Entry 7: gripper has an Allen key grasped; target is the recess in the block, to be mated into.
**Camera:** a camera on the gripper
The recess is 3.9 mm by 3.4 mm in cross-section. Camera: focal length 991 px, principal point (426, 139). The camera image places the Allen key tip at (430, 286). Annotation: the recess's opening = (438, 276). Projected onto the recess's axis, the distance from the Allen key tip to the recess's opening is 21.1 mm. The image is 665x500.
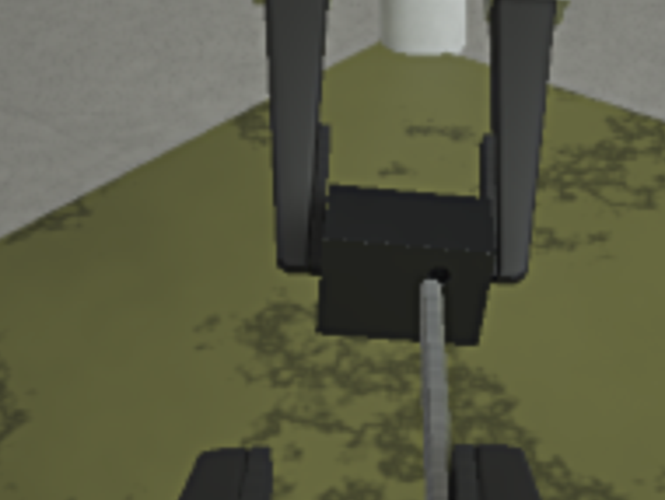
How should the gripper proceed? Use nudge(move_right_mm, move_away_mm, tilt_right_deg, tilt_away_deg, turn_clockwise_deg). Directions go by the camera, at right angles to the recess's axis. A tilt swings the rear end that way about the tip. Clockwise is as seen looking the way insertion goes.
nudge(1.4, 16.2, -1, 3, 2)
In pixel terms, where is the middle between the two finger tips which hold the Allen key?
(362, 461)
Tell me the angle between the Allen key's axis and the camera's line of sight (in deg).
38°
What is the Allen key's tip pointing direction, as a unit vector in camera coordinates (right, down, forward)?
[-0.02, -0.49, 0.87]
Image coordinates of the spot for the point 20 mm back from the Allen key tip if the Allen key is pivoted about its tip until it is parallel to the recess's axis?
(432, 389)
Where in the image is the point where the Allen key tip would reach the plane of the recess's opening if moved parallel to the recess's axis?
(428, 200)
